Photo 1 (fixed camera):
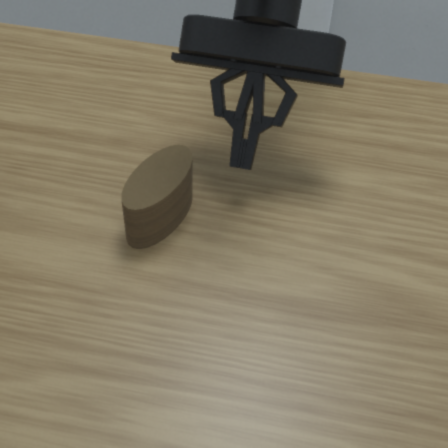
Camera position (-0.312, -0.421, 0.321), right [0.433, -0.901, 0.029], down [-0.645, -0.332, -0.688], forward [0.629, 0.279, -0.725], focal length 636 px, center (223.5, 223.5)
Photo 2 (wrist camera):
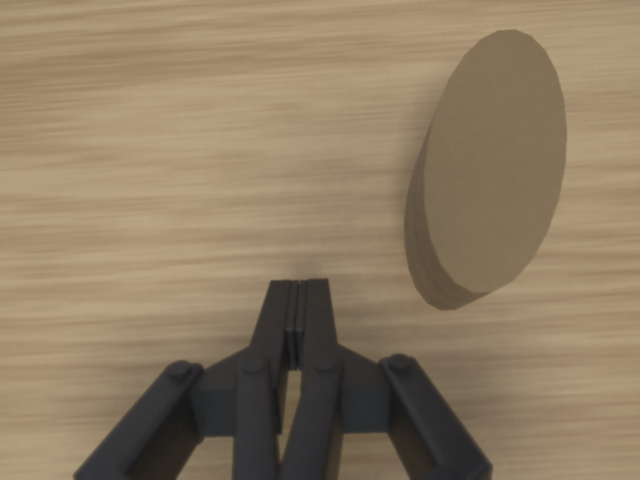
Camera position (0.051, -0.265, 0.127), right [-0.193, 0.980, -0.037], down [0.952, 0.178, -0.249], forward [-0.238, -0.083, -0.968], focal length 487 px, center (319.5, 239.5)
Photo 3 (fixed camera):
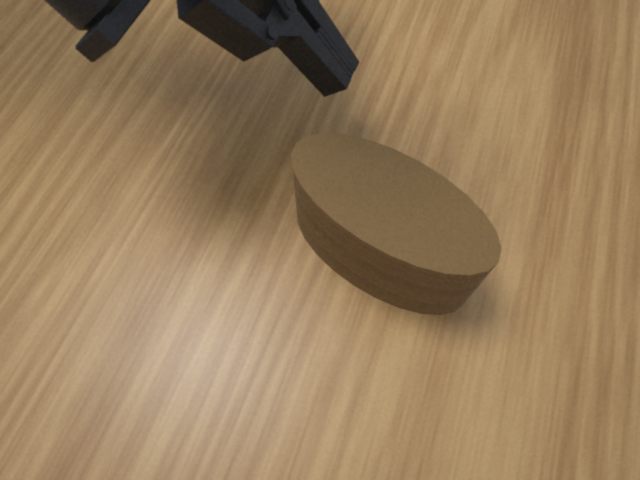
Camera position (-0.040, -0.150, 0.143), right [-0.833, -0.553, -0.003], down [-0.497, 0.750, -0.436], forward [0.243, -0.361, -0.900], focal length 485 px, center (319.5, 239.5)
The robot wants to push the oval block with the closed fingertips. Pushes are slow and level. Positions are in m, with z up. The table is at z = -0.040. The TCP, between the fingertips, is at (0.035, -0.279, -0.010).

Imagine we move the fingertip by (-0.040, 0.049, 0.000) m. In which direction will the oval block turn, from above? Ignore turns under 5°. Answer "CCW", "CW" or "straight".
CCW
